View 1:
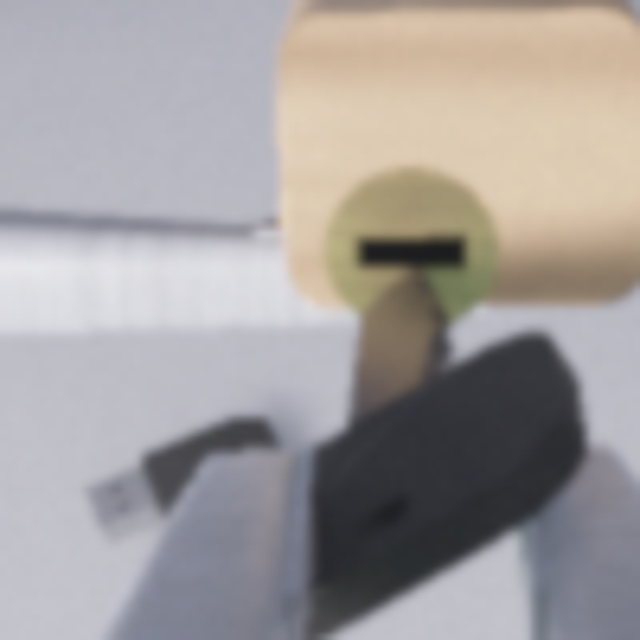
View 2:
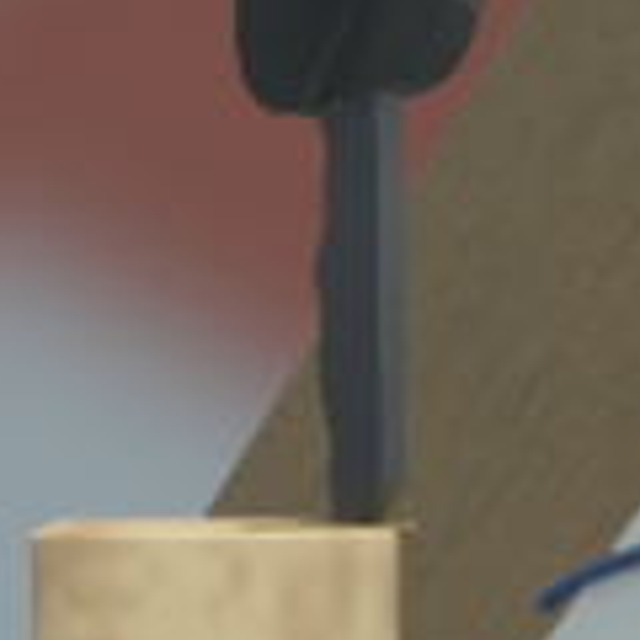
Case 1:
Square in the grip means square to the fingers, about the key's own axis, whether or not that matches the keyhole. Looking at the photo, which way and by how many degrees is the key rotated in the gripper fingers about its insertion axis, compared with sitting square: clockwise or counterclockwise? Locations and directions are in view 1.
counterclockwise, 32°

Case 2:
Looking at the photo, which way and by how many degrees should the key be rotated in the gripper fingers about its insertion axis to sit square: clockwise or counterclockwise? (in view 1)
clockwise, 32°

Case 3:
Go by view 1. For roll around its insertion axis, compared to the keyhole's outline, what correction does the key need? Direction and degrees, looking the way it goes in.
Clockwise 31°

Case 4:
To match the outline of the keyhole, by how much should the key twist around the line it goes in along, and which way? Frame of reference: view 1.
Clockwise, 31°.

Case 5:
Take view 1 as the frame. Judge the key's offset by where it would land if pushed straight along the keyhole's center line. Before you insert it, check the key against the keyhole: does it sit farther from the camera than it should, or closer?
Farther
